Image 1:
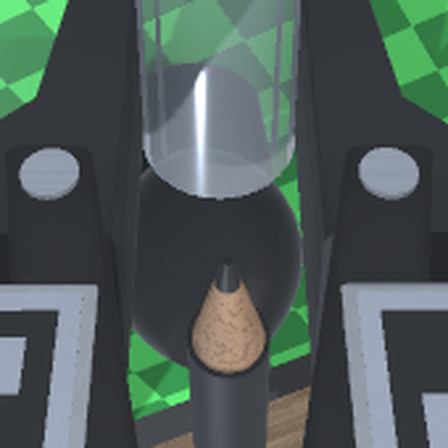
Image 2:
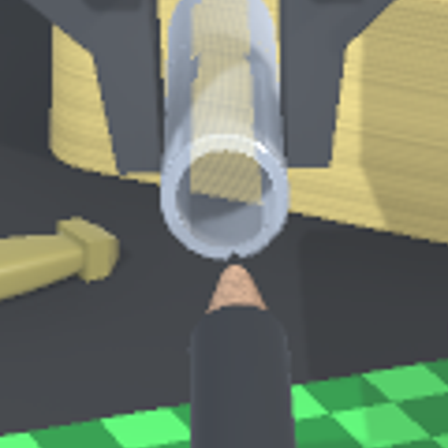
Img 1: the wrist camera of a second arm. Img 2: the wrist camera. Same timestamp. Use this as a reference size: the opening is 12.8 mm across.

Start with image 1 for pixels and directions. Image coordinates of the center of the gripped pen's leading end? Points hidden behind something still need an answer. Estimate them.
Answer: [227, 261]
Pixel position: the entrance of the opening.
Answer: [218, 138]
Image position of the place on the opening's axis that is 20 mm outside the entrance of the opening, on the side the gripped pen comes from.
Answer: [219, 249]
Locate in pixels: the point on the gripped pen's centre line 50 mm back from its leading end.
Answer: [229, 433]
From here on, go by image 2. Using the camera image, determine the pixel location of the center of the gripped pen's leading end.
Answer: [234, 256]
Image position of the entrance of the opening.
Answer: [225, 199]
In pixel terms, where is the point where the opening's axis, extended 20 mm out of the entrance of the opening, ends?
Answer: [226, 266]
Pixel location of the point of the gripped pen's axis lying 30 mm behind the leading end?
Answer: [241, 402]
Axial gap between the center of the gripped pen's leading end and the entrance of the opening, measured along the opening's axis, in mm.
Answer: 20.5 mm
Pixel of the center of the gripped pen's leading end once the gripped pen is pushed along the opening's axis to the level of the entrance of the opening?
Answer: [232, 189]
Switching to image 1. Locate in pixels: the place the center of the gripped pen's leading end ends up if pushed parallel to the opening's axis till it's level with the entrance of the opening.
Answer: [227, 148]
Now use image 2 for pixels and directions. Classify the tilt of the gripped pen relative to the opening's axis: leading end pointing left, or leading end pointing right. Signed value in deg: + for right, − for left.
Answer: -1
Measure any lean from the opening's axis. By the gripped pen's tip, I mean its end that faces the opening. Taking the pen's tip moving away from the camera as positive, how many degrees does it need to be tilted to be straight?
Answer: 6°
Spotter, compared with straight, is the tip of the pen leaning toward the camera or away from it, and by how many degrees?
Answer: Toward the camera, 6°
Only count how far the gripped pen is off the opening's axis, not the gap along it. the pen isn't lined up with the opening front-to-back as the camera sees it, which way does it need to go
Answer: back, away from the camera
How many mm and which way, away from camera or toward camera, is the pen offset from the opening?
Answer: 1.4 mm toward the camera.
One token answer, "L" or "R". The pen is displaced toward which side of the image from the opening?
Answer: R
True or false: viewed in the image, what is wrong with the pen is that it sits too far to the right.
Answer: True
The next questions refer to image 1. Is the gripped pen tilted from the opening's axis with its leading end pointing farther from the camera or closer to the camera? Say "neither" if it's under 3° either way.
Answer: closer
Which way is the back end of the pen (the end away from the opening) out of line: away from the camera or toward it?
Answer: Away from the camera
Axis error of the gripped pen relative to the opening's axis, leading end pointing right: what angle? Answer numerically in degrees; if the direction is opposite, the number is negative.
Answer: 0
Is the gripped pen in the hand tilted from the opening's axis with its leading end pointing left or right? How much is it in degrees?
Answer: 0°
